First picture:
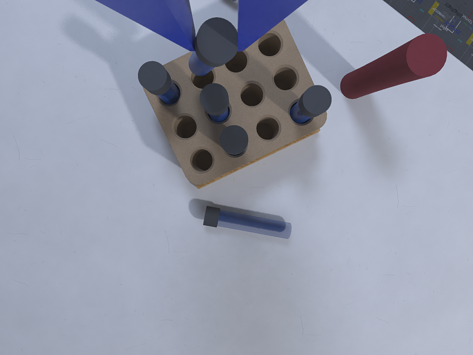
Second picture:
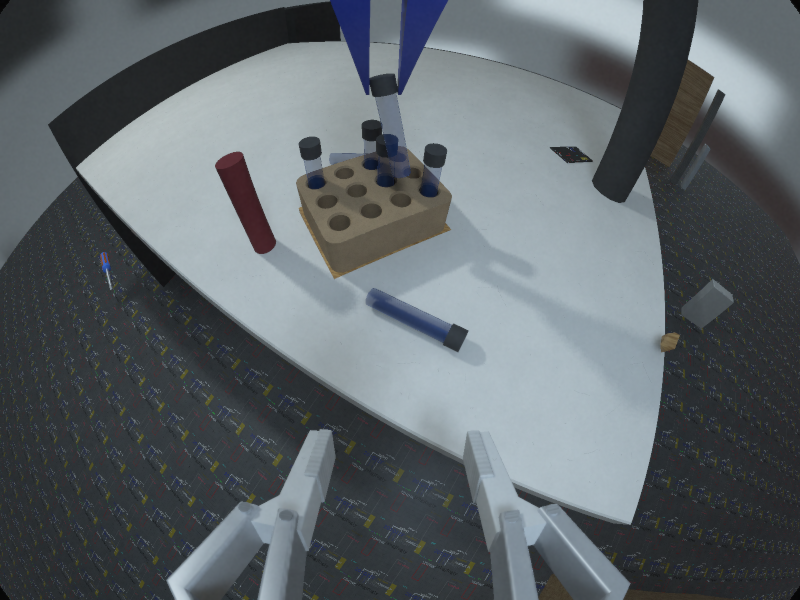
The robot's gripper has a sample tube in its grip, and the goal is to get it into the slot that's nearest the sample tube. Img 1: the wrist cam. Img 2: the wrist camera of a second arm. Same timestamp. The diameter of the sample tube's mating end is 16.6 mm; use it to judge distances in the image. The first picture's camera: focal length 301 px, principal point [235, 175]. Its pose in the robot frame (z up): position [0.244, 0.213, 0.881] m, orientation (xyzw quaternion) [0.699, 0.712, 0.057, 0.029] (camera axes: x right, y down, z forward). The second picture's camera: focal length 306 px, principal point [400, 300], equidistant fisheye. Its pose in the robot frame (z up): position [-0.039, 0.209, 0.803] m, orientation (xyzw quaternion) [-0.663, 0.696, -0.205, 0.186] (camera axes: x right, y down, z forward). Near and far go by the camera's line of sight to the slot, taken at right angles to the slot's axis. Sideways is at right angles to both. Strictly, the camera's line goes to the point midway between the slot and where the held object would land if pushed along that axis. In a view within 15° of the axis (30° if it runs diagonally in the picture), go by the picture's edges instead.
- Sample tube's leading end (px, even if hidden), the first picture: [199, 64]
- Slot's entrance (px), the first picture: [202, 76]
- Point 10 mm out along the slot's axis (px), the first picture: [200, 73]
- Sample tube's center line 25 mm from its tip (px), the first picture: [203, 59]
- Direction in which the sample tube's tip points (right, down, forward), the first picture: [-0.21, -0.23, 0.95]
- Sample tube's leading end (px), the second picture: [401, 174]
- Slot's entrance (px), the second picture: [401, 198]
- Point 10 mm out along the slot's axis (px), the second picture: [402, 191]
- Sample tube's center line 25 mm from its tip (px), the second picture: [396, 149]
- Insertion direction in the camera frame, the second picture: [-0.06, 0.46, 0.88]
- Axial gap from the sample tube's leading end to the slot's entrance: 31.0 mm
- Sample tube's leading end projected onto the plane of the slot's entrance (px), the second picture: [399, 198]
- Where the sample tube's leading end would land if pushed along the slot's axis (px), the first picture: [204, 76]
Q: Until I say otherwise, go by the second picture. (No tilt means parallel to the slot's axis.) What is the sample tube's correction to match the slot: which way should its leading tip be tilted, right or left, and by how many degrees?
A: Left, 14 degrees
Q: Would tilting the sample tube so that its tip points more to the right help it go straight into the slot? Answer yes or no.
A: no
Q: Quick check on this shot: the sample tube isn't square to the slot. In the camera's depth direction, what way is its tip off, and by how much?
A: Toward the camera, 10°
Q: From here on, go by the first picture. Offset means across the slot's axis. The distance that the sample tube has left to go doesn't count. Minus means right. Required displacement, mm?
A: 1.5 mm
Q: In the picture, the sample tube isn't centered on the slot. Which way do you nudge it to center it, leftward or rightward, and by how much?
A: Leftward, 1.5 mm
